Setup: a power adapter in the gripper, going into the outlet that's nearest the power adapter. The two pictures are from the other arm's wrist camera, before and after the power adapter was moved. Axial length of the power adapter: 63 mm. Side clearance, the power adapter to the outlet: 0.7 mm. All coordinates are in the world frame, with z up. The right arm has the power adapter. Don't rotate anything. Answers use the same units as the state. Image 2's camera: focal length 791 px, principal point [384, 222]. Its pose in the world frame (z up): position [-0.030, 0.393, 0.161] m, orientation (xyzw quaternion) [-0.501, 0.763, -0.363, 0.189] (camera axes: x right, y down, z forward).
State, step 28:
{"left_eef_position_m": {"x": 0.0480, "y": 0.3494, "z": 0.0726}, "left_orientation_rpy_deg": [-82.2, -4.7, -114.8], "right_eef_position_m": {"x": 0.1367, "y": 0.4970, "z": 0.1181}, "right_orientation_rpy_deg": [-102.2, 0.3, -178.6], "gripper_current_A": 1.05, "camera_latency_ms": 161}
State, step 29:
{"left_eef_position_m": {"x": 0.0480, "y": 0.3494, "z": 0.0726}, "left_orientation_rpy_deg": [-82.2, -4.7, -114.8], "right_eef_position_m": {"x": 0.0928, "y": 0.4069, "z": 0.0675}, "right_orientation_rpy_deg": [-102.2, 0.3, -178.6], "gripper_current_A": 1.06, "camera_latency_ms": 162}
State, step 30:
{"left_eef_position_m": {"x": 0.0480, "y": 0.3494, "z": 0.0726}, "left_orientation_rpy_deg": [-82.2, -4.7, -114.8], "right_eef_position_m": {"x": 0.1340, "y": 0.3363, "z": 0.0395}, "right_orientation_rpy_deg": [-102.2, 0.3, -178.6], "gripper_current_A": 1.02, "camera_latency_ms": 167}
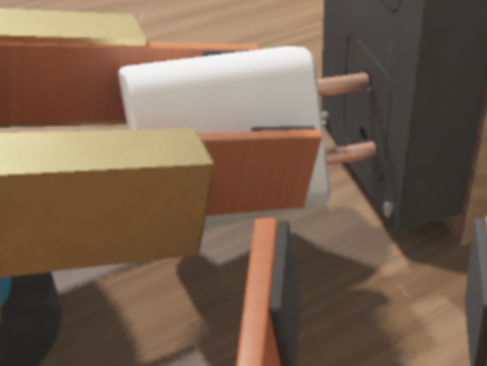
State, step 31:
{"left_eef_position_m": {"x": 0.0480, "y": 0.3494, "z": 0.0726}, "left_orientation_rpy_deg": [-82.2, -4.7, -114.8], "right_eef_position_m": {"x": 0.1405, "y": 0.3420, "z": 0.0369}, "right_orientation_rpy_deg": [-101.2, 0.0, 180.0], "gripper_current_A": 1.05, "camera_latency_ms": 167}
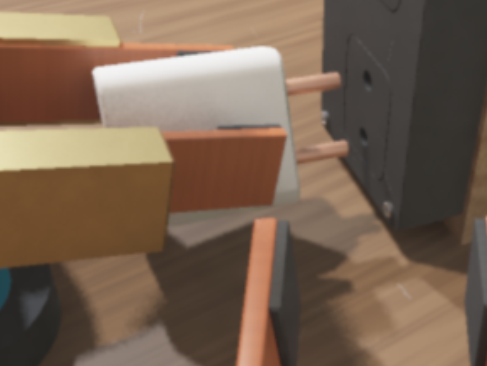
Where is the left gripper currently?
{"x": 0.0480, "y": 0.3494, "z": 0.0726}
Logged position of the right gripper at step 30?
{"x": 0.1340, "y": 0.3363, "z": 0.0395}
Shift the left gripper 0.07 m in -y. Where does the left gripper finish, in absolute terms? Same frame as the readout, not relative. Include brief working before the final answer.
Now at {"x": 0.0480, "y": 0.3494, "z": 0.0726}
Move by {"x": 0.0000, "y": -0.0700, "z": 0.0000}
x: 0.0480 + 0.0000 = 0.0480
y: 0.3494 - 0.0700 = 0.2794
z: 0.0726 + 0.0000 = 0.0726
Answer: {"x": 0.0480, "y": 0.2794, "z": 0.0726}
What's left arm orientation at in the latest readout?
[-82.2, -4.7, -114.8]
